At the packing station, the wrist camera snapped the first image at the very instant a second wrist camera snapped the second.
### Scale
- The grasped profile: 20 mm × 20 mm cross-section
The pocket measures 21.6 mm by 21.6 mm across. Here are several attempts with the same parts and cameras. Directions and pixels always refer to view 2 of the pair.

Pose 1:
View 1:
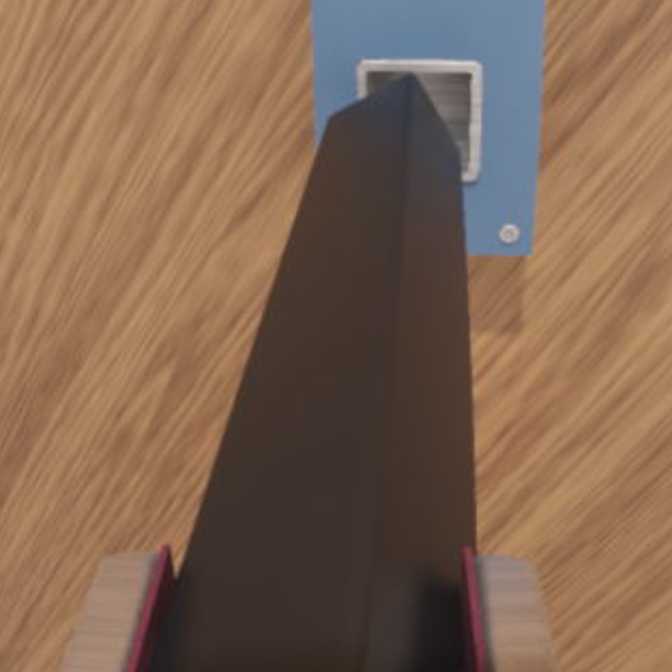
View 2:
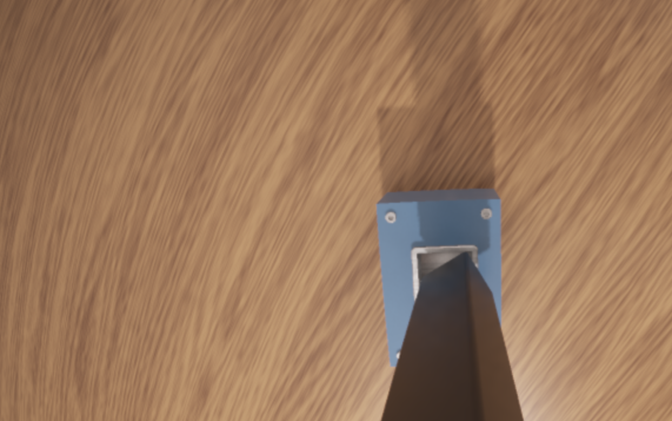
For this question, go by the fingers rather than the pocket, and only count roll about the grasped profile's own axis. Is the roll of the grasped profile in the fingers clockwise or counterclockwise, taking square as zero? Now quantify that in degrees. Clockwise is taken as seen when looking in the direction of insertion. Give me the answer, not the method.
30° counterclockwise
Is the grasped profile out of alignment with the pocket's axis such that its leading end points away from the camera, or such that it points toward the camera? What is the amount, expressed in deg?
4° away
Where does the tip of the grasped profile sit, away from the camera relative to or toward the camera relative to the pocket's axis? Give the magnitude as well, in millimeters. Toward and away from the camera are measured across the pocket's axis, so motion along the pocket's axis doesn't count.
0.3 mm toward
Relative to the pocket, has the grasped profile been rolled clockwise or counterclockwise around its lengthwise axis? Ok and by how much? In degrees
30° counterclockwise

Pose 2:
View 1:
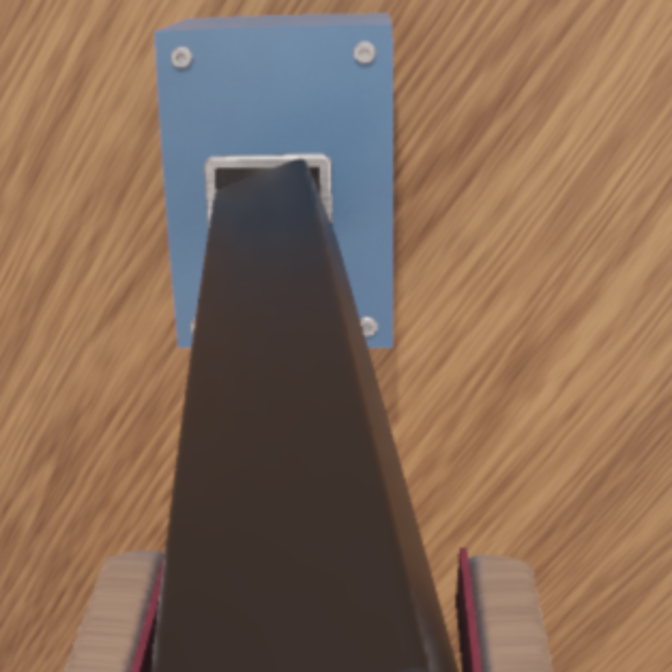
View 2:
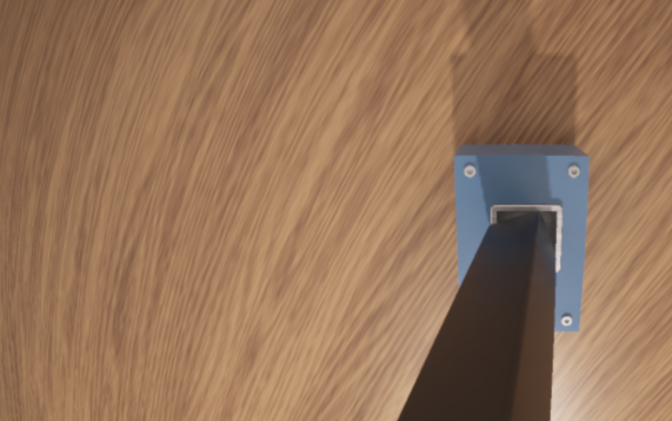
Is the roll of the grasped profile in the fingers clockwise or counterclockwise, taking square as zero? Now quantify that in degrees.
19° counterclockwise
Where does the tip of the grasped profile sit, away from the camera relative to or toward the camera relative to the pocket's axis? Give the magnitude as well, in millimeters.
0.3 mm away
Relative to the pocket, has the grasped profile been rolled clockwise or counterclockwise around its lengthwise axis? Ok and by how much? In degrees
19° counterclockwise

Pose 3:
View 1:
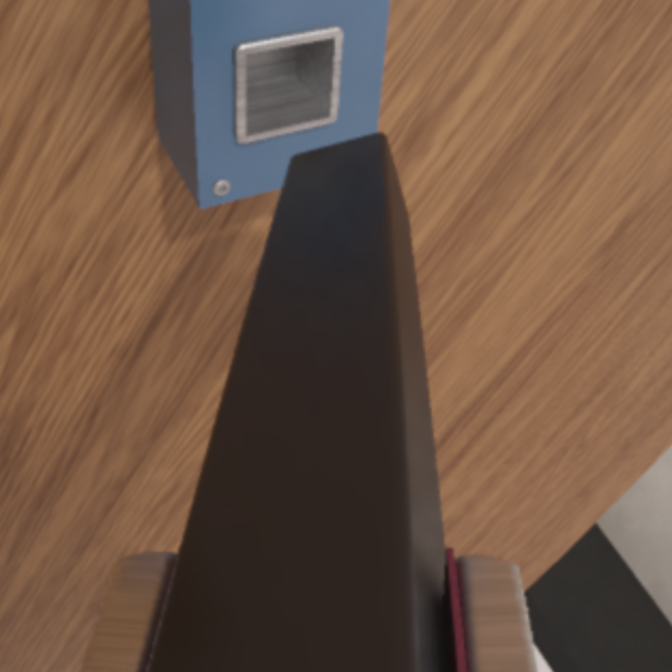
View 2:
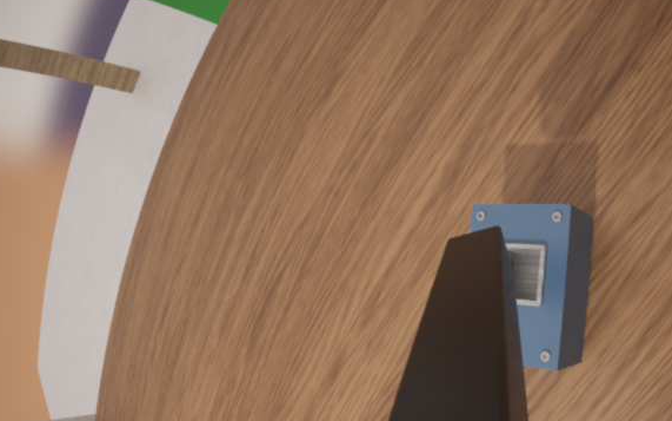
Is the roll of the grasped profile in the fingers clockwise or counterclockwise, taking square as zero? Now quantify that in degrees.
15° counterclockwise
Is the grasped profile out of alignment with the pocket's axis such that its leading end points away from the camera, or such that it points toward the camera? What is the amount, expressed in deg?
31° away
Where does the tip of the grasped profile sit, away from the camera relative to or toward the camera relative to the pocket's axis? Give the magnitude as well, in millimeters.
1.8 mm toward
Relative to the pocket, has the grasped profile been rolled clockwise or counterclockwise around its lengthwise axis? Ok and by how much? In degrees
15° counterclockwise

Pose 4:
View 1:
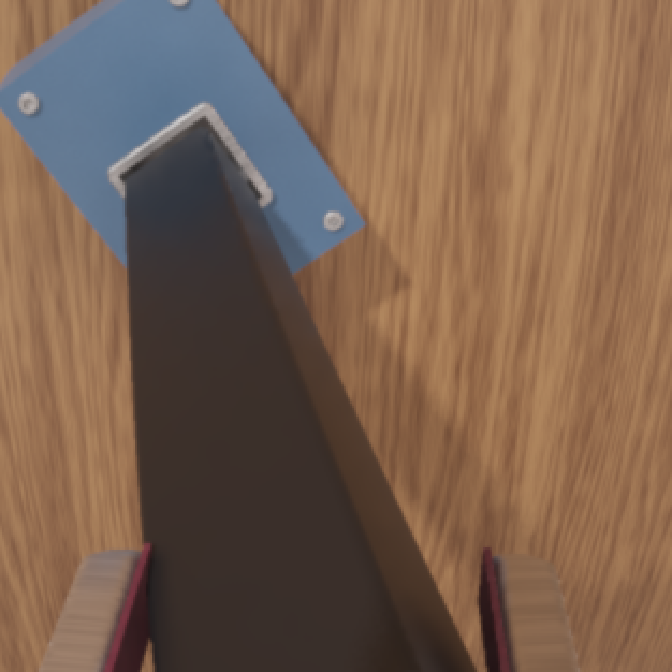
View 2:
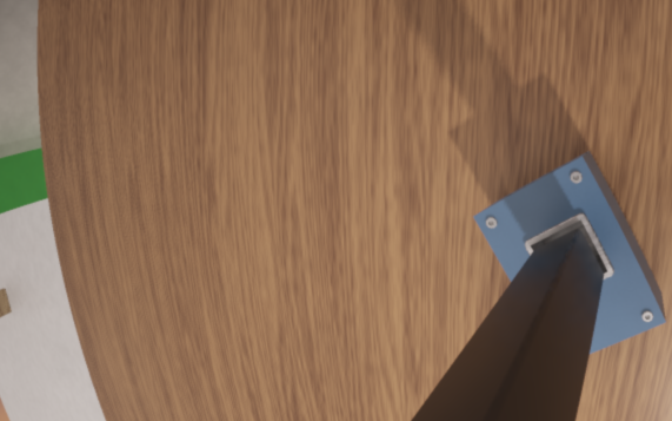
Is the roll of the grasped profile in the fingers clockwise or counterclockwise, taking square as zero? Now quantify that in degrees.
31° counterclockwise
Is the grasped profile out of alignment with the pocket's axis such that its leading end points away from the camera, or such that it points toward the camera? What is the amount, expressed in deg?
0°
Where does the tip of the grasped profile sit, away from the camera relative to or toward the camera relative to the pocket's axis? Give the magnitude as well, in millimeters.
0.4 mm away
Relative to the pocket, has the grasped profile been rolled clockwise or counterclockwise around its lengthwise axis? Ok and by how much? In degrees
0°

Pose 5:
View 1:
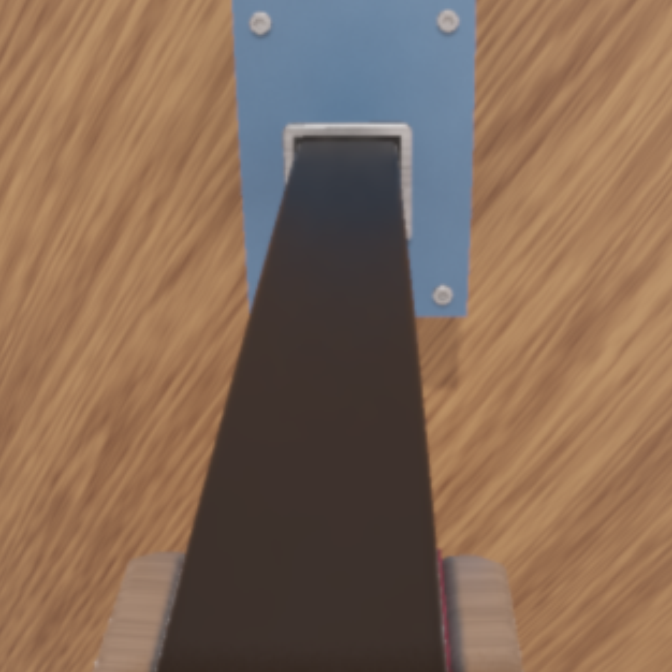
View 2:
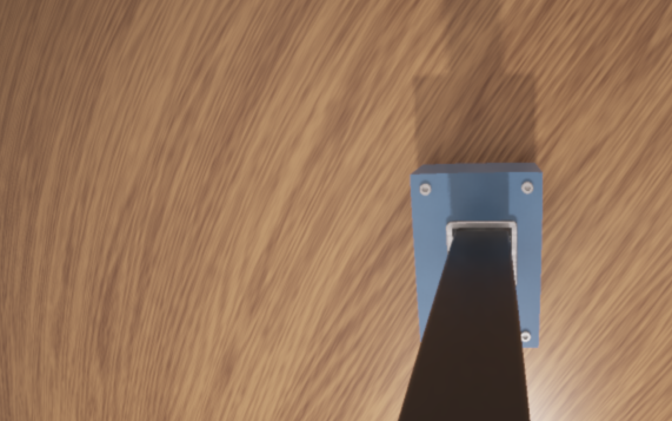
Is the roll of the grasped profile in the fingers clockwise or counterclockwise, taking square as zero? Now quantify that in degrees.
0°
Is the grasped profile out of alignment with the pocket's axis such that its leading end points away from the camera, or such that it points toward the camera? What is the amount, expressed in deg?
0°
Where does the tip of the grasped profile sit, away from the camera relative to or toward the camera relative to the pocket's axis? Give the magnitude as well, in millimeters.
0.0 mm
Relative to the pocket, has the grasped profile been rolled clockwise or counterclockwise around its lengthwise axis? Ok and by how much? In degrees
0°
